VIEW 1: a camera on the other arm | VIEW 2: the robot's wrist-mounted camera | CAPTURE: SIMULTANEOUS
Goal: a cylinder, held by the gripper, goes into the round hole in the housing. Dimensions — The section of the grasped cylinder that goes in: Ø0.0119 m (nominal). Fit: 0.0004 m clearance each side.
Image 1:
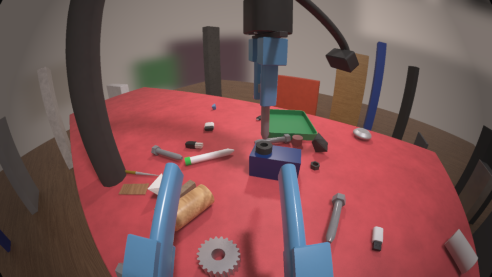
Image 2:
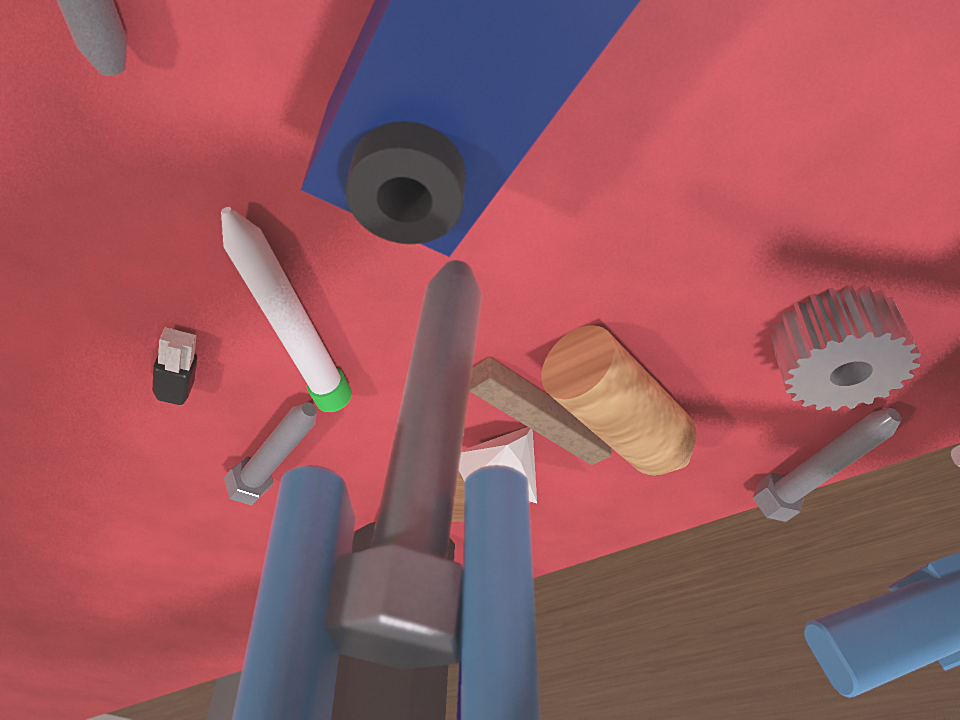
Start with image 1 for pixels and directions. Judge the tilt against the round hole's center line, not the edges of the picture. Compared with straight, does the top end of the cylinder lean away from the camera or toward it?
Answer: away
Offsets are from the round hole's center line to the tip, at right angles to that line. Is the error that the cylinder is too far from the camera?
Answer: No
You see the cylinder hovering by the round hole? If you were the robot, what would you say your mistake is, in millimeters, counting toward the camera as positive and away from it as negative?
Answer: +13 mm
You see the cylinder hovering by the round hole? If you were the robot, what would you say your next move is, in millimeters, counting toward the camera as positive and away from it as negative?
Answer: -13 mm
